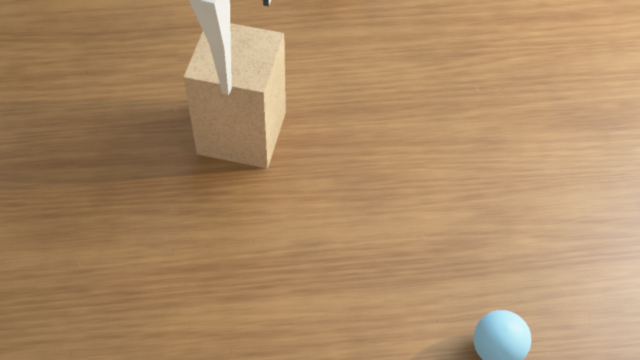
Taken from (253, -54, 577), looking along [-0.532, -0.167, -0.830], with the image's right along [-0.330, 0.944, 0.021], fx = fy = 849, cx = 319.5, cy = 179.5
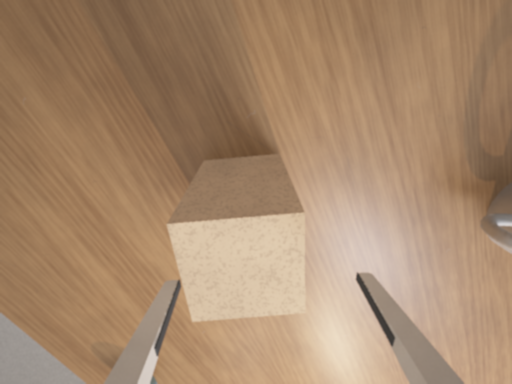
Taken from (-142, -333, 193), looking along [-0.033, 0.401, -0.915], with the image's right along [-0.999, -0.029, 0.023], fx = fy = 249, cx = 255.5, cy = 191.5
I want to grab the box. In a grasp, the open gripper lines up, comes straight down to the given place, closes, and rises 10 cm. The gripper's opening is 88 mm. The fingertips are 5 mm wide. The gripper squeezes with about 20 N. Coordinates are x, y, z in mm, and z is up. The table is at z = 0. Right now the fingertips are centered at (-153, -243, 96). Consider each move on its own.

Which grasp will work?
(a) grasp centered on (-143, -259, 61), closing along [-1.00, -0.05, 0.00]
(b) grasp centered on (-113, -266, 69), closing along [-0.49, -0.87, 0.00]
(a)

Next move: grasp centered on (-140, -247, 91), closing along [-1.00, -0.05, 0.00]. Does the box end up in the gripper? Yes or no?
Yes

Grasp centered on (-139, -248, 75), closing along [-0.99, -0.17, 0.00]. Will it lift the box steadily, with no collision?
Yes.

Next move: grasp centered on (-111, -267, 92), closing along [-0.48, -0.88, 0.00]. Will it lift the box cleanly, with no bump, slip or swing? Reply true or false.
false

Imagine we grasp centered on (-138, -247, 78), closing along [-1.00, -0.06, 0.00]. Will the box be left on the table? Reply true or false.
false

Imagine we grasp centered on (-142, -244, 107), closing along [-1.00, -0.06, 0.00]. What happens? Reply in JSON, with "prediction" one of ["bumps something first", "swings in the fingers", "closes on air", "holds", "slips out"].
{"prediction": "closes on air"}

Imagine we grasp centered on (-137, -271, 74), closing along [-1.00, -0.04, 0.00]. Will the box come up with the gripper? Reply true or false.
true

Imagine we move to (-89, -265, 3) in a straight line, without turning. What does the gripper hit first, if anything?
The box

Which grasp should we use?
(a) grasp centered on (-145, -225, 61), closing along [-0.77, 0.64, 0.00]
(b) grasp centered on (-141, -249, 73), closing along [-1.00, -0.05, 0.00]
(b)

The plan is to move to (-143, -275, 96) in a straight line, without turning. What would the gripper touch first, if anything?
Nothing

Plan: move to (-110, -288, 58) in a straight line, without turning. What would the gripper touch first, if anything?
The box
